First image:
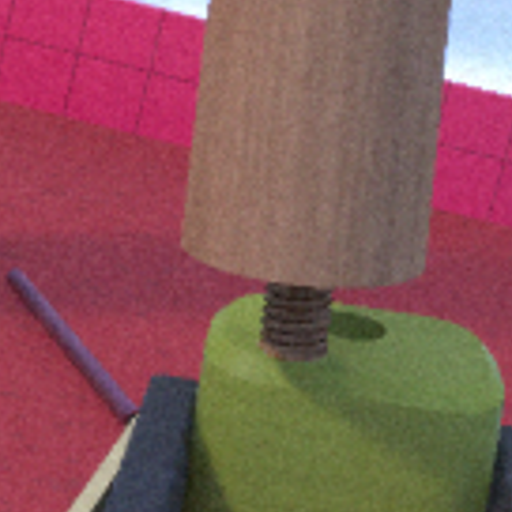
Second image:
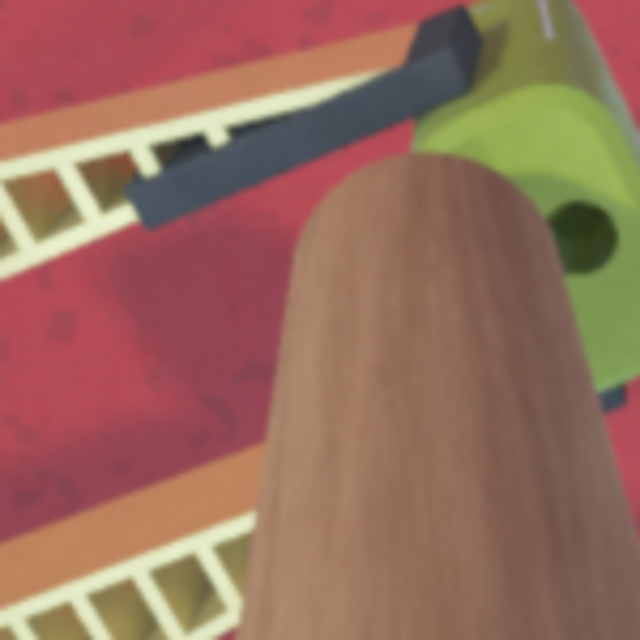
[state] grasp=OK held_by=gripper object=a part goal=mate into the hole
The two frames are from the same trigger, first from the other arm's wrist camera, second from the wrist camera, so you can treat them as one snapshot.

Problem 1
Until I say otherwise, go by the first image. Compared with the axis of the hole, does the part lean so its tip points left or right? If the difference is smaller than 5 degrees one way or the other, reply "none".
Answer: none

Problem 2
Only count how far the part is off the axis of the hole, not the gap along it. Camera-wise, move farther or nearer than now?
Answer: Farther

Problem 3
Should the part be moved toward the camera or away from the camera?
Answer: away from the camera

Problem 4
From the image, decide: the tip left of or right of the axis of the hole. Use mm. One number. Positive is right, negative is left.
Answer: -6.5

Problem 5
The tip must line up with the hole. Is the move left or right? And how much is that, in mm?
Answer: right, 6.5 mm

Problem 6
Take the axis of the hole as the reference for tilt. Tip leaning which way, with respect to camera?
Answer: Toward the camera.

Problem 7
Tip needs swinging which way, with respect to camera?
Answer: Away from the camera.

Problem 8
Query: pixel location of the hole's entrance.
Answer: [351, 326]

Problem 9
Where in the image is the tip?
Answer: [292, 349]

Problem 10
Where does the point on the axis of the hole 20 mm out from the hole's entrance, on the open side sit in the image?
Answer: [376, 172]

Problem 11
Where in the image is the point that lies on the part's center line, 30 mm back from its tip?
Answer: [321, 81]

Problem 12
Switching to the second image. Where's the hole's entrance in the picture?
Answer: [578, 238]

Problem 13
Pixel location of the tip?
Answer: [424, 246]

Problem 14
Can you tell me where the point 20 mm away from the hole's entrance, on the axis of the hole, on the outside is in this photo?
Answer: [593, 315]

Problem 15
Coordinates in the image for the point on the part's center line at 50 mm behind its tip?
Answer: [436, 452]

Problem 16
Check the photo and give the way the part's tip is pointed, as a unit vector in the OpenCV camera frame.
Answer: [-0.04, -0.17, 0.98]

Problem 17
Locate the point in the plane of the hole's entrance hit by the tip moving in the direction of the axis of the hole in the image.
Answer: [424, 238]

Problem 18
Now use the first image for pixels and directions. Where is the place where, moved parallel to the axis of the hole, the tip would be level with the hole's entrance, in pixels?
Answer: [289, 369]
